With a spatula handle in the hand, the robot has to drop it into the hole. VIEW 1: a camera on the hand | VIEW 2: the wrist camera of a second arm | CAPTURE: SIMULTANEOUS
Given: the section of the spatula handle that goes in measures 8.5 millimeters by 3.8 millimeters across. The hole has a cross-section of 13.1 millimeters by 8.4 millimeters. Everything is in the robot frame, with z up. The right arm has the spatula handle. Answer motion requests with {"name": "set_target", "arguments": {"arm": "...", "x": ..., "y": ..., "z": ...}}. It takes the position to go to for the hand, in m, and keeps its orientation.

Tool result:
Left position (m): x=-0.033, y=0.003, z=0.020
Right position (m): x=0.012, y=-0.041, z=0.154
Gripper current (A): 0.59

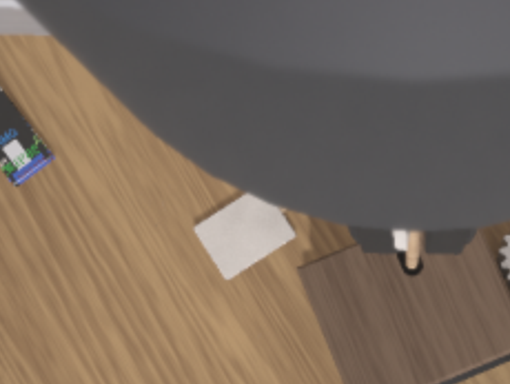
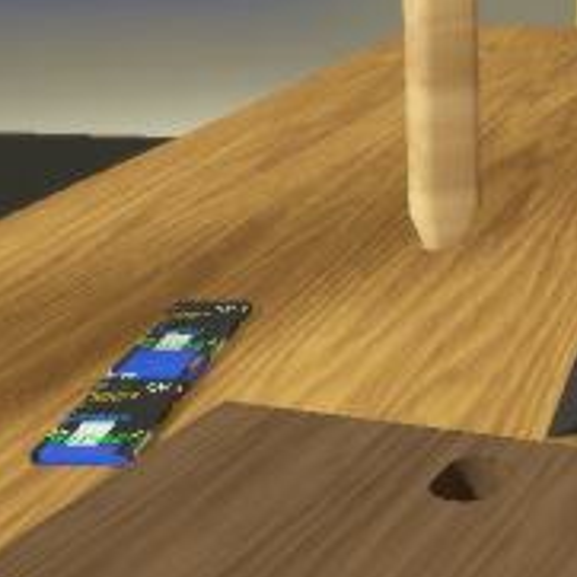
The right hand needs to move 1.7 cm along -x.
{"name": "set_target", "arguments": {"arm": "right", "x": -0.005, "y": -0.041, "z": 0.154}}
